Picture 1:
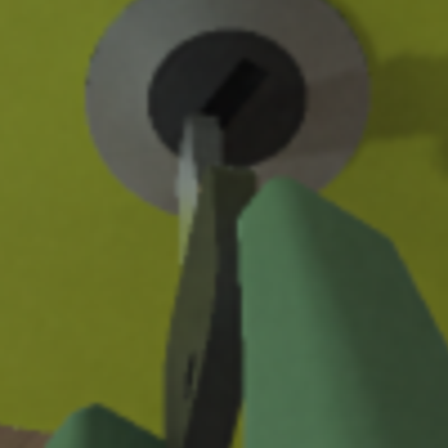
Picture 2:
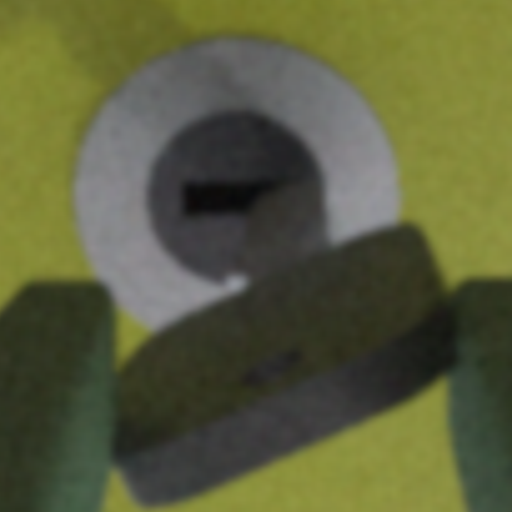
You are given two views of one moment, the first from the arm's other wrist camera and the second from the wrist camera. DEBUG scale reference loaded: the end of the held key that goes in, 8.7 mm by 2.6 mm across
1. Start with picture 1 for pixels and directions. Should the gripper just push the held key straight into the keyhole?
Not yet. Turn the held key 25° clockwise, as seen from its back end. Move the held key 2.7 mm right and 2.5 mm closer to the camera. Then push it straight in.

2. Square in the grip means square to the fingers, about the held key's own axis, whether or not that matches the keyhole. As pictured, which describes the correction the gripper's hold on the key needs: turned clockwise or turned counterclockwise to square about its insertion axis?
It needs to be turned clockwise.

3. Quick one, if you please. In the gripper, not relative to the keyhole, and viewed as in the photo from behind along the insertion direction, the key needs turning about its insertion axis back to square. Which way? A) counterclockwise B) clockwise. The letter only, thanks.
B

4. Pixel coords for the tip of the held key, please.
(199, 127)

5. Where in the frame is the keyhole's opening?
(227, 101)

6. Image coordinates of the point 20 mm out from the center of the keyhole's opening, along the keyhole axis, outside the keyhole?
(236, 213)

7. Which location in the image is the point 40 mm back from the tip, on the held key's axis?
(213, 380)

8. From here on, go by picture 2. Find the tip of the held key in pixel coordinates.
(281, 205)

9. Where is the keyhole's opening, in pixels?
(236, 198)

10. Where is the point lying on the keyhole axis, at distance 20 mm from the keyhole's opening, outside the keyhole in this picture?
(230, 277)

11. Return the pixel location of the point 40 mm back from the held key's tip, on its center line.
(283, 395)

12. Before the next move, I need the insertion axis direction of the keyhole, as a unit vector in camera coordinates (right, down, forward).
[0.03, -0.15, 0.99]

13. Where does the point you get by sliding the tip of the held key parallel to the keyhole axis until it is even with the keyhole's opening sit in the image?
(281, 205)

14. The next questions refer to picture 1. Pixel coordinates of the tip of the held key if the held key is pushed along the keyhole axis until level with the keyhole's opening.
(199, 126)
